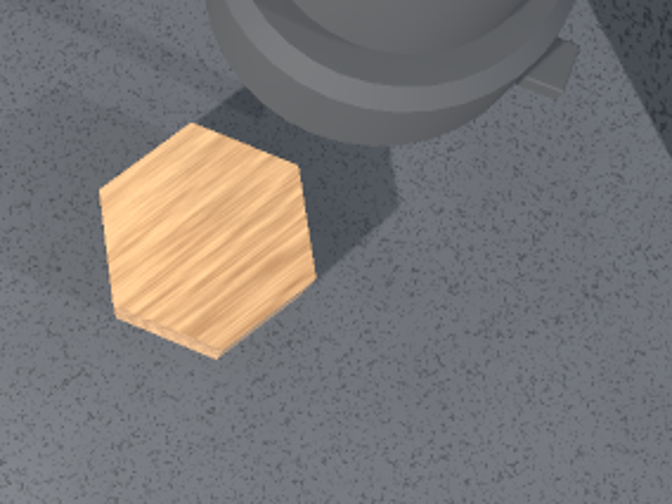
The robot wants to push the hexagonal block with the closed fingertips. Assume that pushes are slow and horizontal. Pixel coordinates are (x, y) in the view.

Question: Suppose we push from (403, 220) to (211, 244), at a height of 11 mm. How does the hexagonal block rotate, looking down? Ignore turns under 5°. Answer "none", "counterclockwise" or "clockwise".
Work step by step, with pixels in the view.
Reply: In the view, it goes mostly left.
The center of mass is at (204, 244).
The push's line passes through the center of mass.
Pushing left, through the center of mass, slides it with almost no turn.
Answer: none
